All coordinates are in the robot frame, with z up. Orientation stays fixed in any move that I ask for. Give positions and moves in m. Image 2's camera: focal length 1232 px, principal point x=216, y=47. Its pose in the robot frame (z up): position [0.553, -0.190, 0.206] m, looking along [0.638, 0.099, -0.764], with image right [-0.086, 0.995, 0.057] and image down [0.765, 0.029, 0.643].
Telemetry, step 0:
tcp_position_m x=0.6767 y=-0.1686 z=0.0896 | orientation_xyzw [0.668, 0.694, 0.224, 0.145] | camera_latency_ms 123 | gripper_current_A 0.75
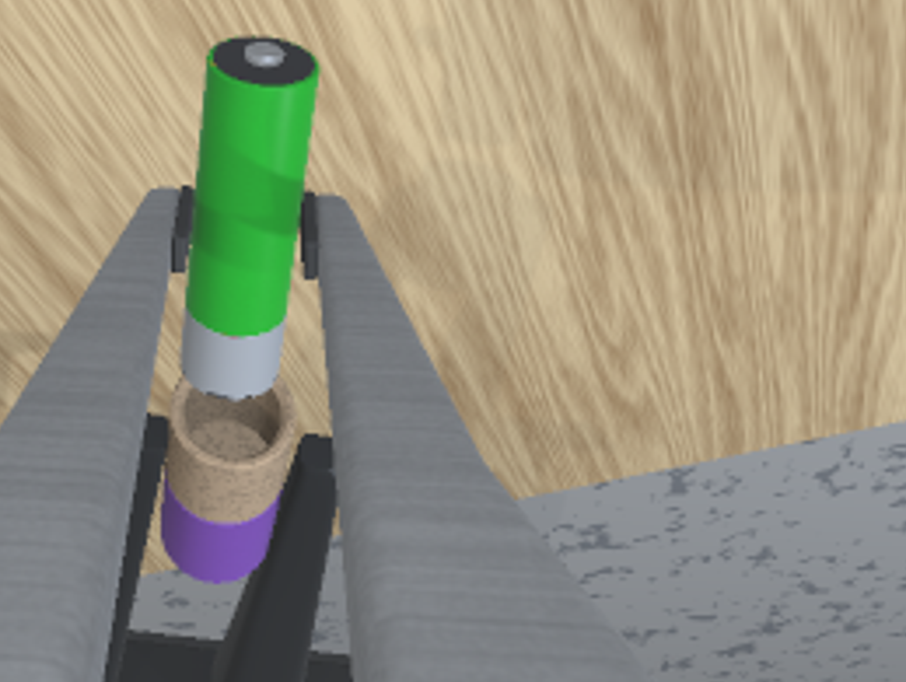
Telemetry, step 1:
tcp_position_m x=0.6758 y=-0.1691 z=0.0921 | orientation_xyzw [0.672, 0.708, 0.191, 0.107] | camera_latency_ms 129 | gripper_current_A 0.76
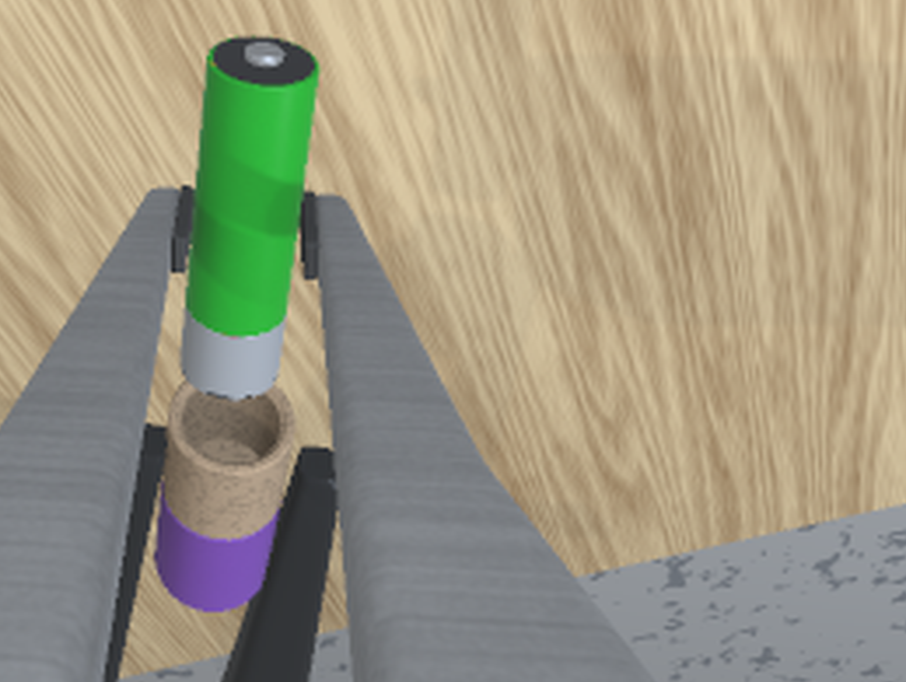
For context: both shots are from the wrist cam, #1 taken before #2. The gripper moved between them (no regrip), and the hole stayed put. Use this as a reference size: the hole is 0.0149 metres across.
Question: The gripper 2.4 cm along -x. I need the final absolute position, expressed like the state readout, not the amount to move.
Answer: x=0.6518 y=-0.1691 z=0.0921
